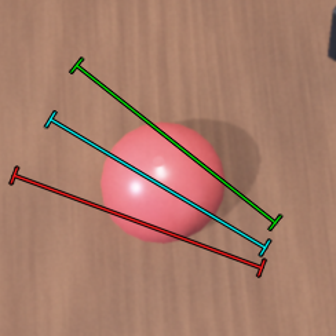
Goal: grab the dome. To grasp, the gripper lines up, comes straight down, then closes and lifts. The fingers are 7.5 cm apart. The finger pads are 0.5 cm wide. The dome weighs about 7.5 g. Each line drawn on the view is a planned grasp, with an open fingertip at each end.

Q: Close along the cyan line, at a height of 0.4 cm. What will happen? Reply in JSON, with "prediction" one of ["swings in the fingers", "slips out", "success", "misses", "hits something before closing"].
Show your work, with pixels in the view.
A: Open fingertips: [50, 119] and [265, 247]
Way in: clear.
The fingers overlap it by 1.4 cm from their tips.
Width at the pads: 3.4 cm
Once gripped, the pads press on it about 15° from head-on.
Weight: about 7.5 g
Center of mass: [161, 175], 0.2 cm horizontally from the middle of where it's gripped
The pads can hold that.
Answer: {"prediction": "success"}
